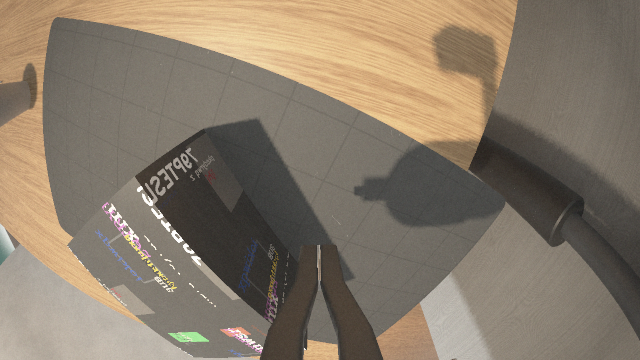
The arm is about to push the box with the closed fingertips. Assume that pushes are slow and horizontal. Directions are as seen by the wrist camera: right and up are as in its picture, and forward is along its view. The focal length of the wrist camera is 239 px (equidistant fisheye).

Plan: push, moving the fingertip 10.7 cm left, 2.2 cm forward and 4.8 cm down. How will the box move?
It slides along with almost no turn.

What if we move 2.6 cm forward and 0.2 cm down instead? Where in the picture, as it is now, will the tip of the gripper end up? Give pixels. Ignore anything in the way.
(319, 242)

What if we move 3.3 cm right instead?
(373, 249)

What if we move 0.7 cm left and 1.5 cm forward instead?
(309, 243)

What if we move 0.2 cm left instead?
(315, 250)
